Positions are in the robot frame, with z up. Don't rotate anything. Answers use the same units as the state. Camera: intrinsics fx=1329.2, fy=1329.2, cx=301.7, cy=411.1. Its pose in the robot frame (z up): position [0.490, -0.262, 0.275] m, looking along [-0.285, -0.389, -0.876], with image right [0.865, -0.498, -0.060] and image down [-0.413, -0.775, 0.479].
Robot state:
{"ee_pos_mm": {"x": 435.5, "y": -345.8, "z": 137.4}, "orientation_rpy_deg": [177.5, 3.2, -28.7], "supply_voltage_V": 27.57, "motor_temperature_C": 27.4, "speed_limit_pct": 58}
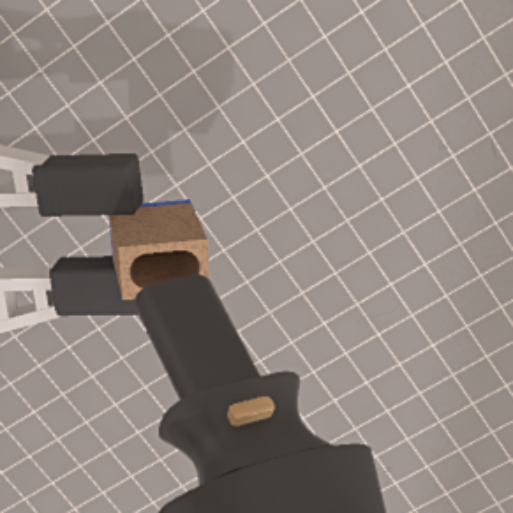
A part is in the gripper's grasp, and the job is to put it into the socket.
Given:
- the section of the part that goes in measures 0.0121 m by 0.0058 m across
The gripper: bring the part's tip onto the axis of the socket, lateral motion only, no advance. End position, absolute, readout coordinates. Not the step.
{"x": 429.5, "y": -367.0, "z": 136.4}

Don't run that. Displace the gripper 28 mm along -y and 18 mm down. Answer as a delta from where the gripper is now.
{"x": 0.0, "y": -28.0, "z": -18.0}
